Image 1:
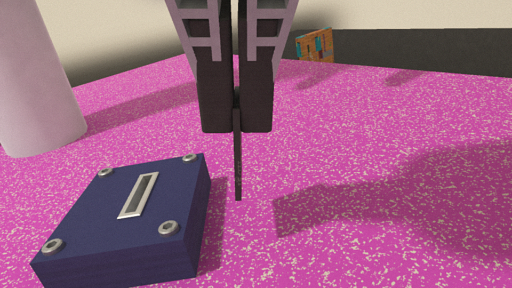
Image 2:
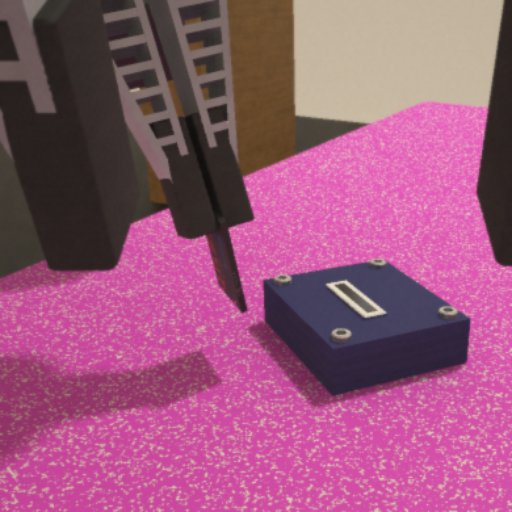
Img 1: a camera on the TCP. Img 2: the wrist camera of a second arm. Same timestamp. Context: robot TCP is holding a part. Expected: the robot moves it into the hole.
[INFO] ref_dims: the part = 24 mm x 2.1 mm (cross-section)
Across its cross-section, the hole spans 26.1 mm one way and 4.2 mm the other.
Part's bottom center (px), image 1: [238, 182]
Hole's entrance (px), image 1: [139, 192]
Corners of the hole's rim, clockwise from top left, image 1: [143, 176], [152, 174], [135, 211], [124, 213]
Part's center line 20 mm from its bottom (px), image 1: [237, 130]
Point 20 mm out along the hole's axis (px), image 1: [122, 147]
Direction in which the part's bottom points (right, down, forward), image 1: [0.00, 0.90, 0.44]
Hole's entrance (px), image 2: [355, 297]
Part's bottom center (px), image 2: [232, 298]
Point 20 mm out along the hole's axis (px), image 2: [356, 243]
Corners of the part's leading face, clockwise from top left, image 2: [218, 285], [224, 283], [247, 311], [241, 313]
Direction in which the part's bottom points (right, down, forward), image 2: [0.14, 0.86, 0.49]
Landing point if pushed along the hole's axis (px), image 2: [233, 307]
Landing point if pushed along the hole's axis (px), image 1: [240, 189]

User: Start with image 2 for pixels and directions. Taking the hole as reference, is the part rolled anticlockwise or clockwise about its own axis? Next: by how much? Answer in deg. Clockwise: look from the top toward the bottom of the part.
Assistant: 0°

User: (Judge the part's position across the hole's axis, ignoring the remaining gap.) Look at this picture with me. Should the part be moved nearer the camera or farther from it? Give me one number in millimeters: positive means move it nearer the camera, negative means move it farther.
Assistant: -6.4 mm

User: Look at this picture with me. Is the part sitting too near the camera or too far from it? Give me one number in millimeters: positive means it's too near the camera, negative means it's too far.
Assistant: +6.4 mm

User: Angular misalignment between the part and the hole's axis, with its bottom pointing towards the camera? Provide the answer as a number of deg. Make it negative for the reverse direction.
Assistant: -4

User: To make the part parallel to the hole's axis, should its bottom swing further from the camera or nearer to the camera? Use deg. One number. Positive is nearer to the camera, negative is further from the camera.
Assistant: +4

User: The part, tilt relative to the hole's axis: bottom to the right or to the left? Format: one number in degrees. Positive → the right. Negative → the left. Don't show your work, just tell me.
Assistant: +9

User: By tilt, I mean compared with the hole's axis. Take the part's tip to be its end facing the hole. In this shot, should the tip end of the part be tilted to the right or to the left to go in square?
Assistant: It should be tilted to the left.
